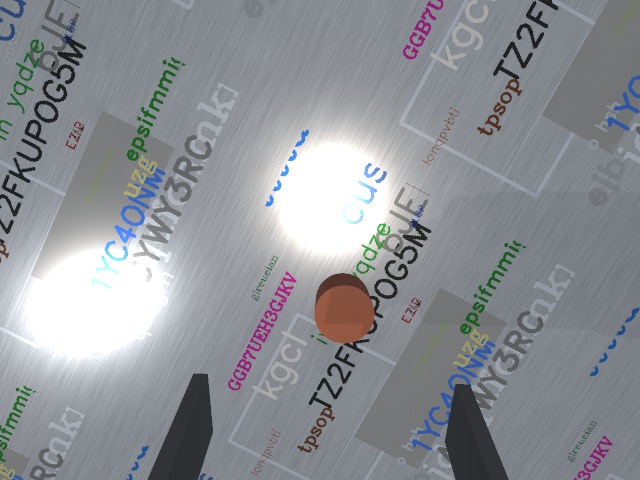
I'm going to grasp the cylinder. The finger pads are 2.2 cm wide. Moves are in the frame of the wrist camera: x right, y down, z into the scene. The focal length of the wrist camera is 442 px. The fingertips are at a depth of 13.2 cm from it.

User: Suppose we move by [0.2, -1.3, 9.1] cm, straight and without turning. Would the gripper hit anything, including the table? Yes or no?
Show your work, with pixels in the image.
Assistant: Path of the gripper's tip: [329, 406] to [329, 312]
Height above the table: 8.0 cm to -1.1 cm
After 7.9 cm, a finger hits the table at [404, 341].
Answer: Yes

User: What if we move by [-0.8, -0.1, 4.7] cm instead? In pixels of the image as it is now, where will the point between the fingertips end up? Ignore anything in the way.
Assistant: [307, 360]

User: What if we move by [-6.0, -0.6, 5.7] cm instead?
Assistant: [186, 341]

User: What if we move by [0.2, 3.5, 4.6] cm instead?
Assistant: [332, 448]
